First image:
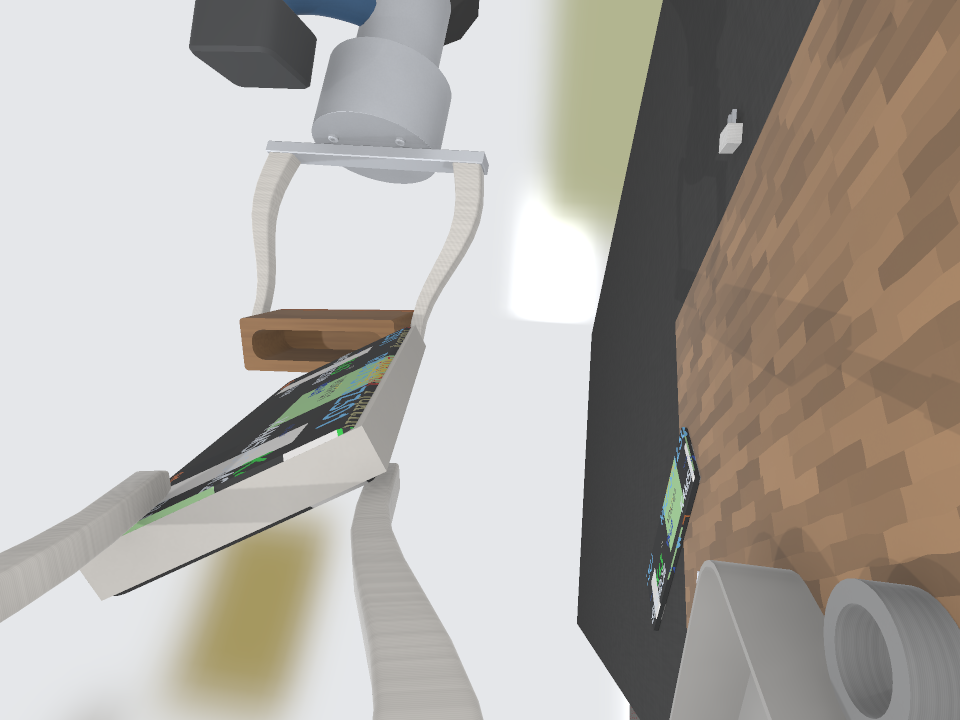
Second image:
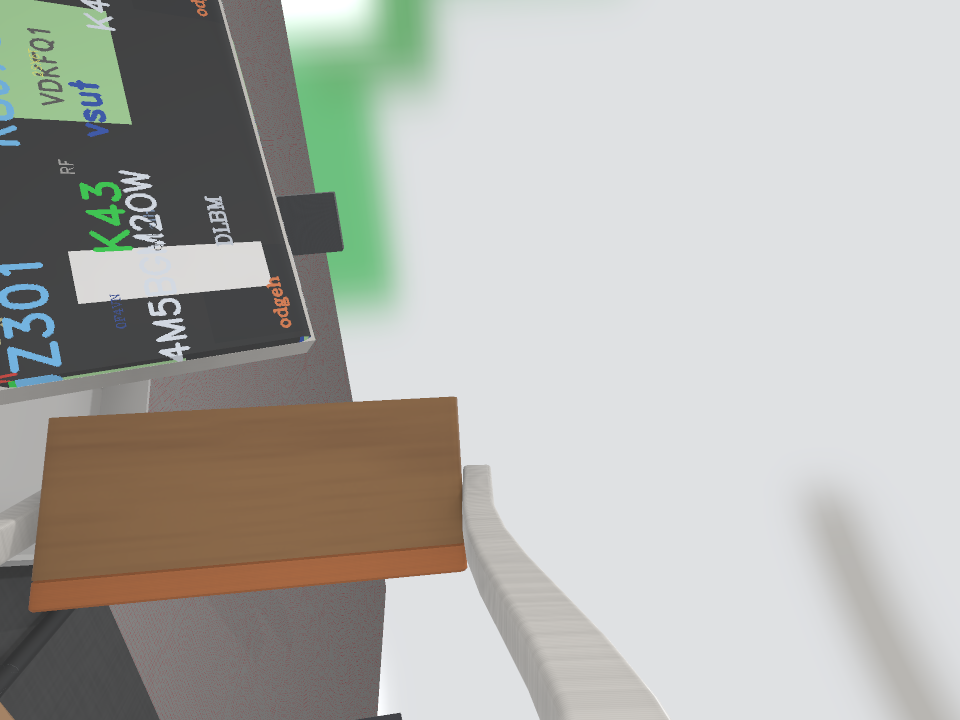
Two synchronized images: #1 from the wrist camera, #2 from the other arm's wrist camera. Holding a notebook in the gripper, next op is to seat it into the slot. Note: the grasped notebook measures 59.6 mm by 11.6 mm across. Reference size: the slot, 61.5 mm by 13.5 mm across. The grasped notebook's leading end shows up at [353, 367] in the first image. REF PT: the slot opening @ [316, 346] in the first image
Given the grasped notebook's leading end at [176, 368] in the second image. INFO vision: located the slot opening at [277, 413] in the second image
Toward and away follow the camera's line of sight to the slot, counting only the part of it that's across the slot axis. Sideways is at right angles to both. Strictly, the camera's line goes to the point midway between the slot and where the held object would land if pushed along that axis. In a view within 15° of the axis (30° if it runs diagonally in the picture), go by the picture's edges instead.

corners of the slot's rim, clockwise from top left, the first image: [250, 329], [382, 331], [384, 363], [253, 359]
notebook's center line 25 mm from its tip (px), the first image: [340, 383]
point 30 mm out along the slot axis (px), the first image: [275, 361]
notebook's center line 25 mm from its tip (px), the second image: [151, 262]
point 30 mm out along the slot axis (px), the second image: [279, 274]
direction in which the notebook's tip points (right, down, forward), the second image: [0.31, 0.93, -0.17]
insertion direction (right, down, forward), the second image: [0.07, 0.97, -0.22]
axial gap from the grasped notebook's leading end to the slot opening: 11.5 mm
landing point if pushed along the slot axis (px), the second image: [173, 423]
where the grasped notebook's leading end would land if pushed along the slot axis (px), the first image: [365, 360]
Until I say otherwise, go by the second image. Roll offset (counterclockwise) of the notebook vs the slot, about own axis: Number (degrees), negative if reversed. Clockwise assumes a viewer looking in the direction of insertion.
+24
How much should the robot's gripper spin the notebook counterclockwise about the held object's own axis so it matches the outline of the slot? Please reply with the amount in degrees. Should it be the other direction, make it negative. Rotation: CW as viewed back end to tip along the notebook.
-24
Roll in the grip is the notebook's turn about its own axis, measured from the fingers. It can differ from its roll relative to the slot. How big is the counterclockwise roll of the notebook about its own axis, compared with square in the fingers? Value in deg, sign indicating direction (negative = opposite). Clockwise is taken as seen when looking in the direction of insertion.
+24
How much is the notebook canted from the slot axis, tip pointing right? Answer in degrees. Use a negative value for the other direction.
+14
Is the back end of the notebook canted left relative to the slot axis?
yes
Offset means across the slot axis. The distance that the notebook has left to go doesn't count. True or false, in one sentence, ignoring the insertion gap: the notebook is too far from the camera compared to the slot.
True, it is too far from the camera.
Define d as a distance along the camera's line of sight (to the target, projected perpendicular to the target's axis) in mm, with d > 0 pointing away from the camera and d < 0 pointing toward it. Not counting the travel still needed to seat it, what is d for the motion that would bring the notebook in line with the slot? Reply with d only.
-12.6
